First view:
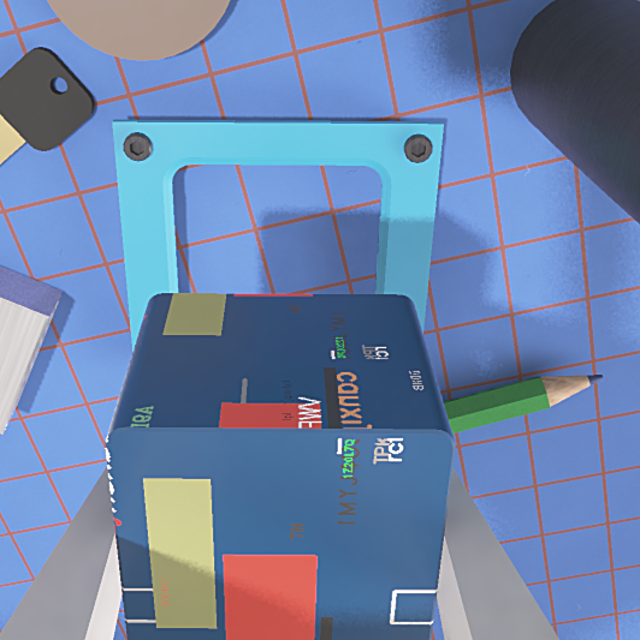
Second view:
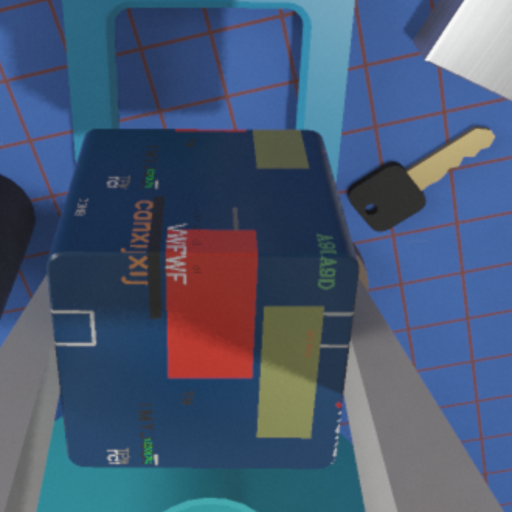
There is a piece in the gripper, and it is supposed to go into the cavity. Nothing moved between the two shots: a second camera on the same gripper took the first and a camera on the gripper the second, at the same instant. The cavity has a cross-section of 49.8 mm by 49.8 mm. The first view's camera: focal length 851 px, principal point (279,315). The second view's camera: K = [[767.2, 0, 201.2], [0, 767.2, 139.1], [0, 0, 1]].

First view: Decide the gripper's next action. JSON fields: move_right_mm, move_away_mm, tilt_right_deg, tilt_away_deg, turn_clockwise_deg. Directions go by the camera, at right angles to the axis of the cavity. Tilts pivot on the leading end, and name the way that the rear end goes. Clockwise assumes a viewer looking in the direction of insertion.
{"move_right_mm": -1.2, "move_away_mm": 0.4, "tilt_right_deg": 0, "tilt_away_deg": 0, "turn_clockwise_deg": 0}
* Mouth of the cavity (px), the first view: (276,263)
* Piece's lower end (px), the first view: (280,404)
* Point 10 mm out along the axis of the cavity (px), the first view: (276,281)
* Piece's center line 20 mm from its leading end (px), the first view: (280,474)
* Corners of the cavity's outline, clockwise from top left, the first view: (170,165), (384,167), (372,351), (180,349)
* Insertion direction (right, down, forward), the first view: [0.01, -0.47, 0.88]
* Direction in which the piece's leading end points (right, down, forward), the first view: [0.01, -0.47, 0.88]
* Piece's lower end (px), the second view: (202,228)
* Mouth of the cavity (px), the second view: (208,96)
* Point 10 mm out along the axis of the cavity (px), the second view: (208,112)
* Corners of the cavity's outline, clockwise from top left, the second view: (112,8), (305,9), (293,175), (121,174)
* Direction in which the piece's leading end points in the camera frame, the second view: [0.01, -0.47, 0.88]
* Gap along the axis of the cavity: 62 mm
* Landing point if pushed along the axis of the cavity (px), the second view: (203,97)
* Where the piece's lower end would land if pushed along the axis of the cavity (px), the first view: (281,262)
